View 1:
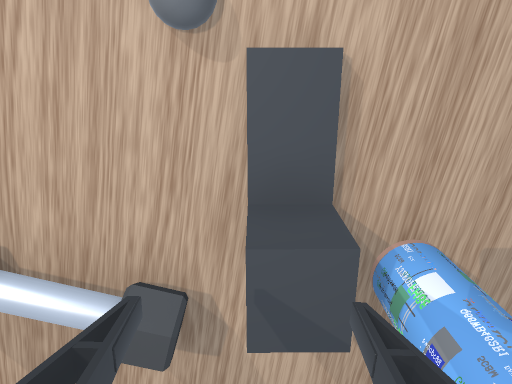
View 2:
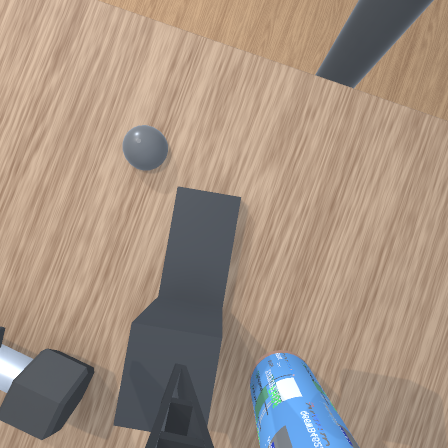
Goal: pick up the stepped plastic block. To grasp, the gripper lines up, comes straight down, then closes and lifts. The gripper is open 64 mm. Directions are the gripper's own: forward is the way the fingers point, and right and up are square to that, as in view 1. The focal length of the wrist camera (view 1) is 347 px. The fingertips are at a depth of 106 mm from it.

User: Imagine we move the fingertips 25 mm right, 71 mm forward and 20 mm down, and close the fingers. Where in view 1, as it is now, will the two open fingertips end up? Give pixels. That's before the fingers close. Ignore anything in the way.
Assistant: (235, 255) and (357, 258)

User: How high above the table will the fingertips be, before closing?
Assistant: 53 mm

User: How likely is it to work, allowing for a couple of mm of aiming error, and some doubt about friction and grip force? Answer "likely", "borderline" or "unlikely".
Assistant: likely
